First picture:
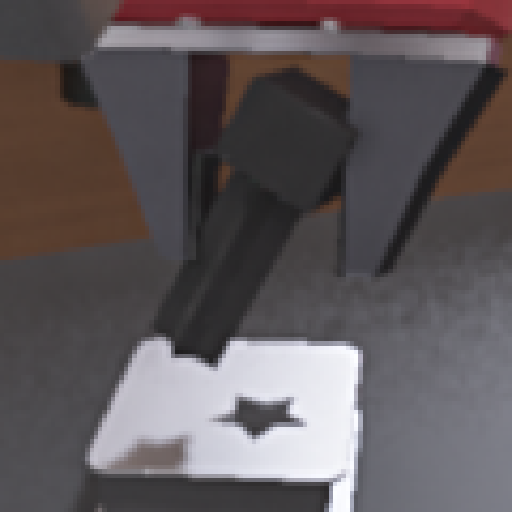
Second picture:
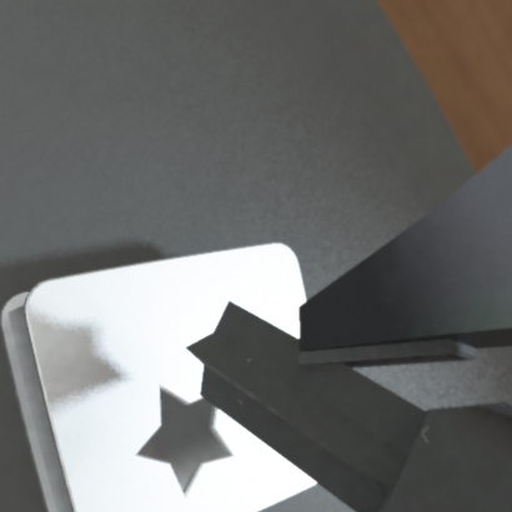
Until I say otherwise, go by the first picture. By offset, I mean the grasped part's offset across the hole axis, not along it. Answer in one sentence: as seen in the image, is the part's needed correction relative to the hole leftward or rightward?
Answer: Its needed correction is rightward.

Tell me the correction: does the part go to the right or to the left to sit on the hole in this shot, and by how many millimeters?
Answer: To the right, 17 millimeters

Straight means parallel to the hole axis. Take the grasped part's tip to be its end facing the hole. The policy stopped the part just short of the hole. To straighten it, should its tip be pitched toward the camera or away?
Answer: Its tip should be pitched toward the camera.

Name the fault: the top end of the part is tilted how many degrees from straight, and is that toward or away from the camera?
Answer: 4 degrees toward the camera

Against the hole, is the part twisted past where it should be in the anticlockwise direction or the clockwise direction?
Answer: clockwise

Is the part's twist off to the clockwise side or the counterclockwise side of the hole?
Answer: clockwise

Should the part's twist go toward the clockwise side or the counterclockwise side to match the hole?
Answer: counterclockwise

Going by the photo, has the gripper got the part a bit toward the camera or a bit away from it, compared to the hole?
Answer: A bit away from the camera, 5 mm.

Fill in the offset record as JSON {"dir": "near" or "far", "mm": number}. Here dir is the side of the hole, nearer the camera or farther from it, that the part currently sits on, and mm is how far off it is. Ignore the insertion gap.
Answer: {"dir": "far", "mm": 5}

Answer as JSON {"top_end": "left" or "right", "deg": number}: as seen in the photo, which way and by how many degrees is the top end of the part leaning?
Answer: {"top_end": "right", "deg": 27}

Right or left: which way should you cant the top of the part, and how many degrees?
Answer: Left, 27 degrees
